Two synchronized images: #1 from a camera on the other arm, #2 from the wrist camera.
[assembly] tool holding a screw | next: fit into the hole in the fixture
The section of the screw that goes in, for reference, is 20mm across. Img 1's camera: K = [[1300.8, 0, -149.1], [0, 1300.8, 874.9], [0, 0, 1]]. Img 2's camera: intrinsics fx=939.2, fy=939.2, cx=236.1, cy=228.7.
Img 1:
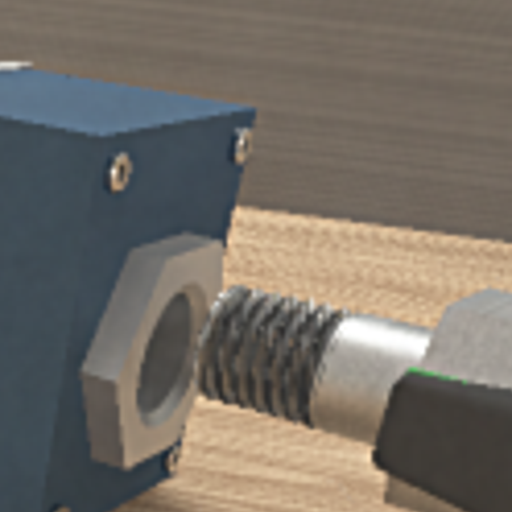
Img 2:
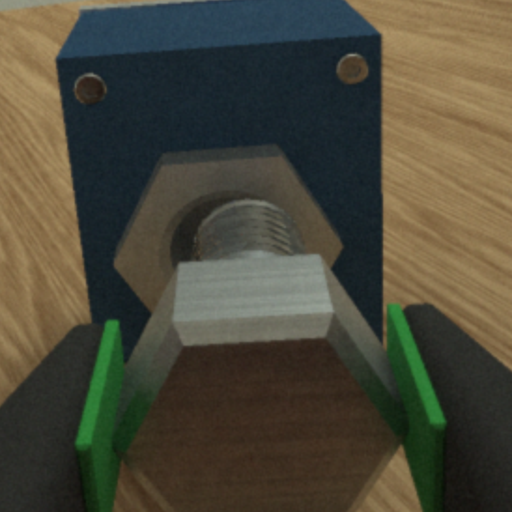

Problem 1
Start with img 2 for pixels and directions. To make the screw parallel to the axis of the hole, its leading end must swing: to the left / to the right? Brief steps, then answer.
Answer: Leading end at [248, 250]
50 mm back along its center line: [258, 407]
If it were straight, that would be at [277, 411]
The difference has a component of 17.9 px to the left
At about 8.08 px/mm, that's 17.9 / 8.08 = 2.2 mm
Its tail end leans asin(2.2 / 50) = 3° that way, so its leading end points to the right
Answer: left

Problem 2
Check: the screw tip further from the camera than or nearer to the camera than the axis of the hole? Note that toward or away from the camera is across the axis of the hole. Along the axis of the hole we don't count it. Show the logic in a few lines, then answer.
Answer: Img 2: leading end at [248, 250], hole at [228, 255]
Img 1: leading end at [220, 341], hole at [172, 357]
Let g be the gap along the axis, d the offset away from img 2's camera, and s the offset to the right in img 2
s ≈ 3.7 mm
In img 2 it looks -0.5 mm out along the axis: 0.41 g + 0.91 d - 0.02 s = -0.5
In img 1 it looks 7.1 mm out along the axis: 0.92 g + 0.14 d + 0.37 s = 7.1
Solving: g = 6.8 mm, d = -3.5 mm
Answer: nearer

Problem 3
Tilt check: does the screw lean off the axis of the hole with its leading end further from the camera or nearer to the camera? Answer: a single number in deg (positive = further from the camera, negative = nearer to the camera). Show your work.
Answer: If it were straight, the screw would be seen about 24° from end-on
It's seen about 23° from end-on
Its tail end leans 24 - 23 = 1° nearer to the camera, so its leading end points further from the camera
Answer: 1

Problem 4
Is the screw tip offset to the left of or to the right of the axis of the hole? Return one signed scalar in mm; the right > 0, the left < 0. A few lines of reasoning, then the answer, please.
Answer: Leading end at [248, 250], hole at [228, 255]
Gap along the axis ≈ 6.8 mm
Pushed straight in, it lands at [246, 235]
Its miss has a component of 20.2 px to the right
Scale that way ≈ 5.54 px/mm
Offset = 20.2 / 5.54 = 3.6 mm
Answer: 3.6
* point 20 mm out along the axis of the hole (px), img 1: [275, 385]
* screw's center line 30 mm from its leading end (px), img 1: [380, 382]
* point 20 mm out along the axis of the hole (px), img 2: [235, 306]
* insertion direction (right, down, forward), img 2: [-0.06, -0.38, 0.92]
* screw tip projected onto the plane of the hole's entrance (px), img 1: [186, 332]

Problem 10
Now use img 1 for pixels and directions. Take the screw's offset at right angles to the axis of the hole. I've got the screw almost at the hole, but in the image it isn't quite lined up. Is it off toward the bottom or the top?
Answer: top

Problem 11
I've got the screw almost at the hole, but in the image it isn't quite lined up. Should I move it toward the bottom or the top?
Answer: bottom

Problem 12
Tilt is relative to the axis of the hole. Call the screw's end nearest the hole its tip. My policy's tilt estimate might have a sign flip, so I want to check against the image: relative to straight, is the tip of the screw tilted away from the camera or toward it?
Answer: The tip is tilted away from the camera.

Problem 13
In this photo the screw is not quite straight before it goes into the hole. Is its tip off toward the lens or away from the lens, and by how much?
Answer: Away from the lens, 3°
